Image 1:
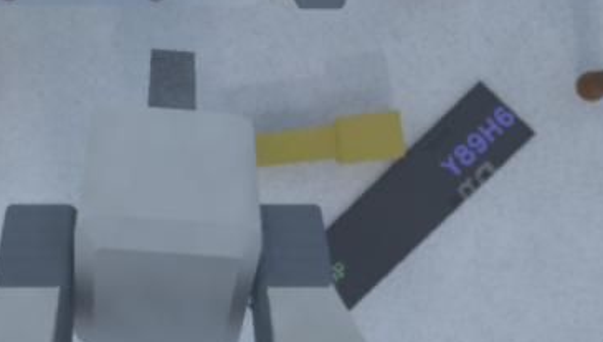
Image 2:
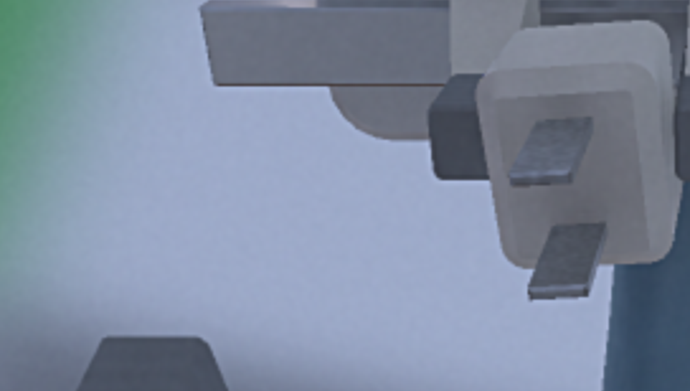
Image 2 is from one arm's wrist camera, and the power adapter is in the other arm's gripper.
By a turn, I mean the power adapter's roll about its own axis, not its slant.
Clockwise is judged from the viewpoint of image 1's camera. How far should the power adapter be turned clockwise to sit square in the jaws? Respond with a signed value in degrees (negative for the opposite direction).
-5
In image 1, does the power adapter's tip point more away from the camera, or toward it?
Away
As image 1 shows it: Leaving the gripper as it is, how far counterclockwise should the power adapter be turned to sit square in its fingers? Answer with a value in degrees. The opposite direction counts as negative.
5
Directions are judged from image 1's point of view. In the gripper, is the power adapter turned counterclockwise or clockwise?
Clockwise
